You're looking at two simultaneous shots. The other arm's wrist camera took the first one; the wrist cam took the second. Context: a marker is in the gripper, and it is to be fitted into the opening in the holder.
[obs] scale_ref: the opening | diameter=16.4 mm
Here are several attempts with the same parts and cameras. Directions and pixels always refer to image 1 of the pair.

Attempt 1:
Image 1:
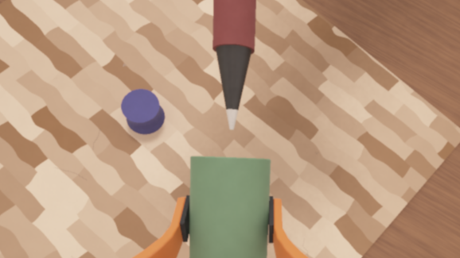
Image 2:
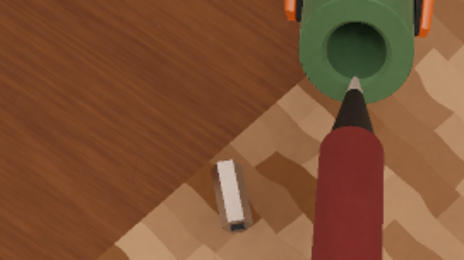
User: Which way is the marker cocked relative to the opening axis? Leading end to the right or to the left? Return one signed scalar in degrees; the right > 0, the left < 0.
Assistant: 0

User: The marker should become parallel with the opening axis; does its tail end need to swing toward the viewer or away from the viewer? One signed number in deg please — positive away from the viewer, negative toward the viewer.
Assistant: 0

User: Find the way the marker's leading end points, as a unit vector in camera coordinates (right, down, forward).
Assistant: [-0.04, 0.99, 0.13]

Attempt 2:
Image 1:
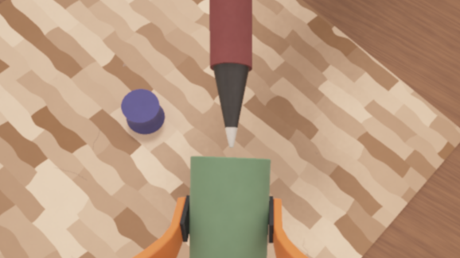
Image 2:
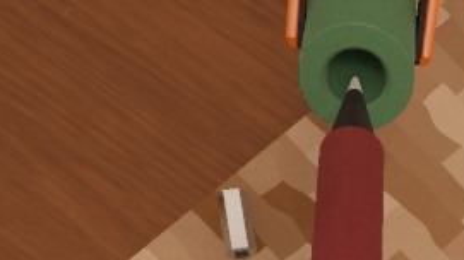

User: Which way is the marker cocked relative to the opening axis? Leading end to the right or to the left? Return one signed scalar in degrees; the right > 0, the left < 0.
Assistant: 2

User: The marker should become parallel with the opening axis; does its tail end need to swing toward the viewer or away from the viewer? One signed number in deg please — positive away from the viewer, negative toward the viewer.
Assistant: -2

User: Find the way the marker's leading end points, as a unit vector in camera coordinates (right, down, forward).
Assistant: [-0.01, 1.00, 0.09]

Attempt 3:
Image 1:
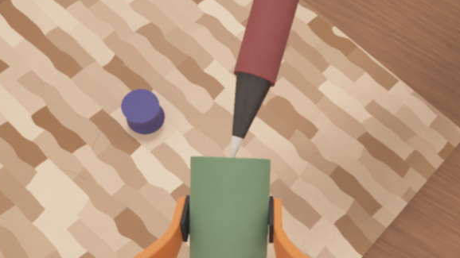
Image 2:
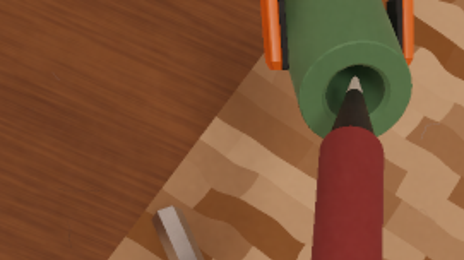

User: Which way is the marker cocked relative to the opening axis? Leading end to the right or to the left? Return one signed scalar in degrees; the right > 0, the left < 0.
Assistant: -14

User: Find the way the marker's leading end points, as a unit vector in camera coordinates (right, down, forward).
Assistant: [-0.28, 0.95, 0.11]

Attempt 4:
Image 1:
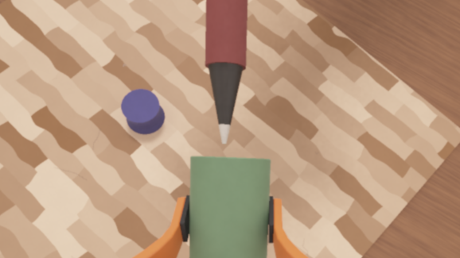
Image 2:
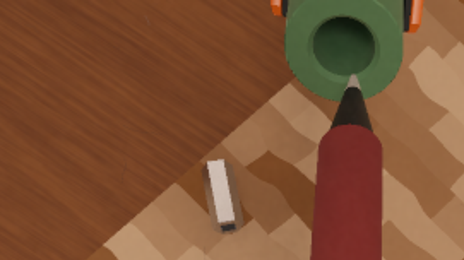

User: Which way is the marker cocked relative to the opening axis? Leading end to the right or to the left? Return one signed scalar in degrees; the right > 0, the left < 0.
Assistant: 0

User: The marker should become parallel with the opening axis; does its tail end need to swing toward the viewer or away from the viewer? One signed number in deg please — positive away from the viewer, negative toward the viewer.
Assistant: 0

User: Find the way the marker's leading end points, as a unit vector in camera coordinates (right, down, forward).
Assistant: [-0.03, 0.99, 0.12]
